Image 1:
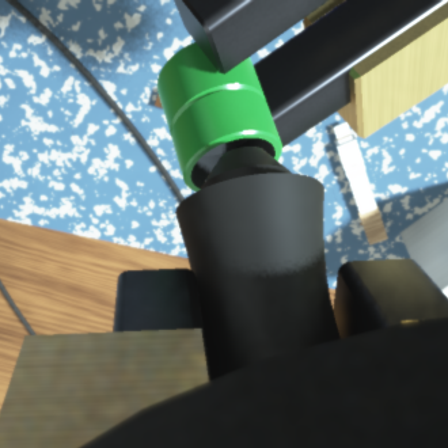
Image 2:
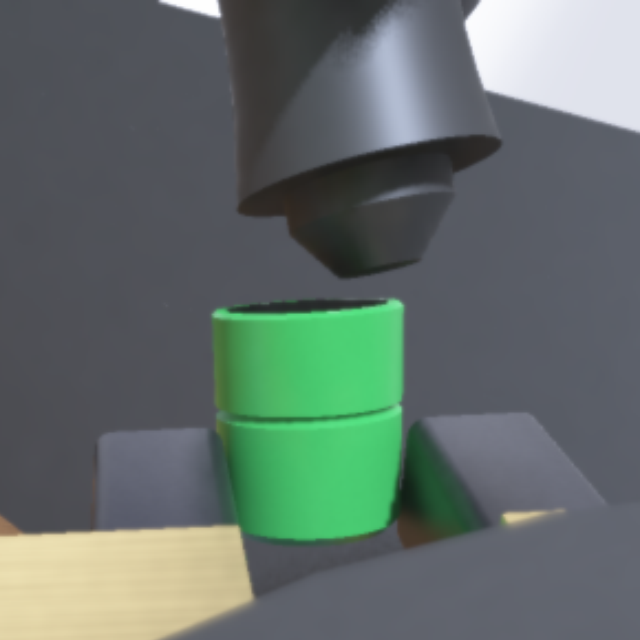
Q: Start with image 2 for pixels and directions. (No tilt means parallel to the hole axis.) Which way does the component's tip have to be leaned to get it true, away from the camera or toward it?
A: Away
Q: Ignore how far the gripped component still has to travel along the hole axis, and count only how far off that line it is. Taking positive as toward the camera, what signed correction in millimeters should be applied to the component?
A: -0.9 mm
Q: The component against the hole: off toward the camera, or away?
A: toward the camera
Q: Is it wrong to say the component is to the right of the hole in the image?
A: No
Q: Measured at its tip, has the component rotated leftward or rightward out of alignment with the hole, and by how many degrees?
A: Rightward, 9°
